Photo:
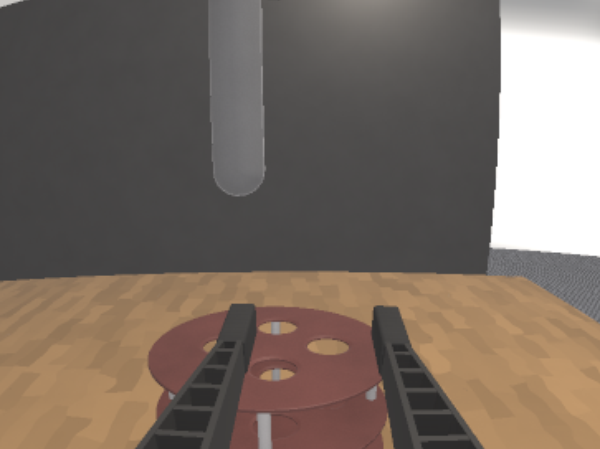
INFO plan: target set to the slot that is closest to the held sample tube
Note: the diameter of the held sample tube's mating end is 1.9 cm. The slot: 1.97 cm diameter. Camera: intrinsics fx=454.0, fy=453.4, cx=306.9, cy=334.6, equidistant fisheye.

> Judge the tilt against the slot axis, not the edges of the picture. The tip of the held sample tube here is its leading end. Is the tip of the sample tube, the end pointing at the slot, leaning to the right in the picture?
Yes
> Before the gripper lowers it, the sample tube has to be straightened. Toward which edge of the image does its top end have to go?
Right
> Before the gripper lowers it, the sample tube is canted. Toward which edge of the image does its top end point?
Left
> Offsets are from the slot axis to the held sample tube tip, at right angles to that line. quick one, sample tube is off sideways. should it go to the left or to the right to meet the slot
to the right
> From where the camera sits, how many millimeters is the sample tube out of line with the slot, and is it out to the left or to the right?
11.7 mm, to the left
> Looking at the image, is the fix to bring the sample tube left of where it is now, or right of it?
The fix is to bring it right.
